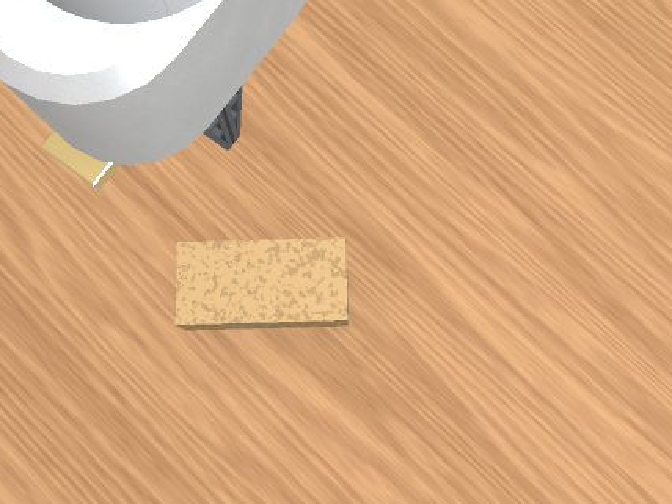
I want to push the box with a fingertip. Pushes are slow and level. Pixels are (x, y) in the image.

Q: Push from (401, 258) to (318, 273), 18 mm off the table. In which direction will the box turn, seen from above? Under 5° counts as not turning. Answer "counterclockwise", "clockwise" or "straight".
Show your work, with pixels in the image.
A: In the image, it goes mostly left.
The center of mass is at (264, 284).
The push's line passes through the center of mass.
Pushing left, through the center of mass, slides it with almost no turn.
Answer: straight
